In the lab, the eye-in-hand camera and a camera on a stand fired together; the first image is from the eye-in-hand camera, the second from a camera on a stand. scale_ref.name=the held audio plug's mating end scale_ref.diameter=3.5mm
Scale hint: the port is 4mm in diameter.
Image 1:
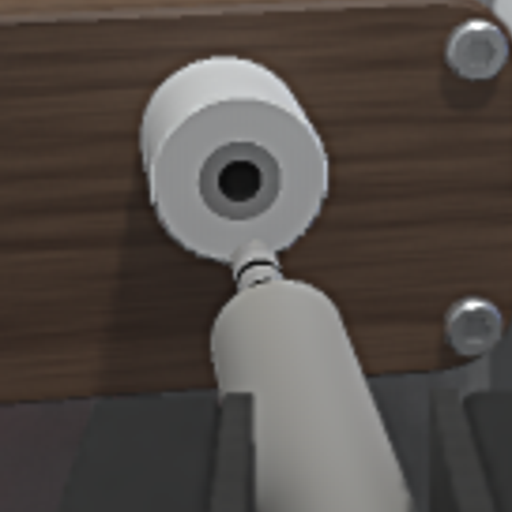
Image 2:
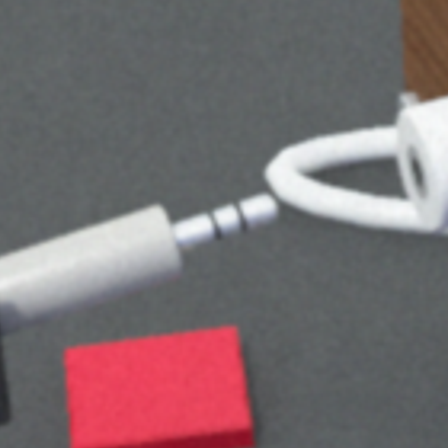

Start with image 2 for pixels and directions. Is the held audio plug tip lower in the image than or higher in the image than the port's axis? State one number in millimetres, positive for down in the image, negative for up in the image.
-0.5
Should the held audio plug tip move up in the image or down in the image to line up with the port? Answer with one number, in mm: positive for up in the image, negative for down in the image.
-0.5
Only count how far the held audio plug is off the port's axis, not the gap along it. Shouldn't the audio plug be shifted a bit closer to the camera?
Yes
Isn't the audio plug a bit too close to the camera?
No
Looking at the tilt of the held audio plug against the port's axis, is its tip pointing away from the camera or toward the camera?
Toward
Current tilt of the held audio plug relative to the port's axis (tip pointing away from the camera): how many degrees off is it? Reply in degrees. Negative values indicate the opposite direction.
-3
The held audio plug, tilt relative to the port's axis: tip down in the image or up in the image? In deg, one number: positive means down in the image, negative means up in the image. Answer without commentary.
-3
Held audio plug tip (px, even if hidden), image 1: (252, 257)
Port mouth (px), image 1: (240, 180)
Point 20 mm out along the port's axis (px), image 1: (270, 256)
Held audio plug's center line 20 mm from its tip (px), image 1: (290, 382)
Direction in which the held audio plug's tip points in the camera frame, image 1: [-0.14, -0.32, 0.94]
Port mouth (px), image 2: (417, 172)
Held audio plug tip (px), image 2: (274, 206)
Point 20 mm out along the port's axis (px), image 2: (271, 211)
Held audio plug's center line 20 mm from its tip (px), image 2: (125, 256)
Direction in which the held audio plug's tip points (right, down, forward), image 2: [0.93, -0.34, 0.16]
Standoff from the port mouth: 19.1 mm
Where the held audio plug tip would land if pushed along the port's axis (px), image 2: (414, 169)
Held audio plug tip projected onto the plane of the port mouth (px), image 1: (226, 185)
